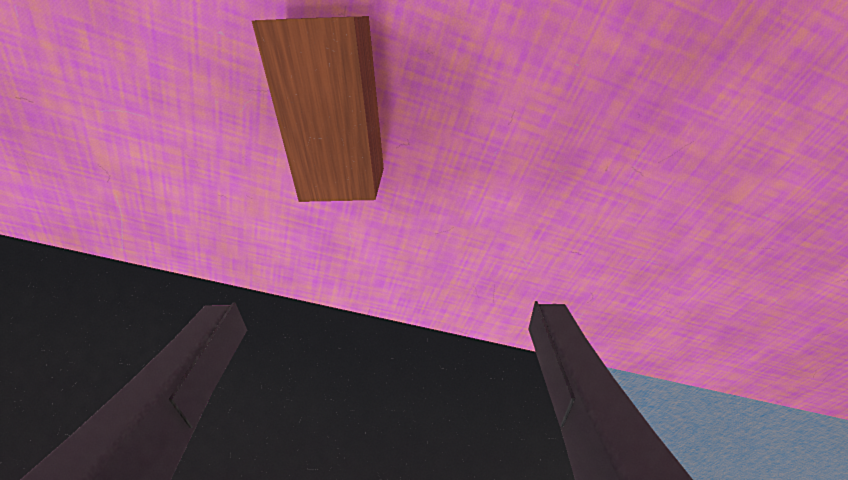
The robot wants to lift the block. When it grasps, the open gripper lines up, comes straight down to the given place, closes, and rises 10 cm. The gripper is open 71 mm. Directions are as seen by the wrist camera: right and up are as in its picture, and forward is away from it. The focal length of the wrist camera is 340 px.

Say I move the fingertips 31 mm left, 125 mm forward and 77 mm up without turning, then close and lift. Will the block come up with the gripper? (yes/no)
yes

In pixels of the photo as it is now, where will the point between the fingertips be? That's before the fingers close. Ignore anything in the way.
(358, 144)
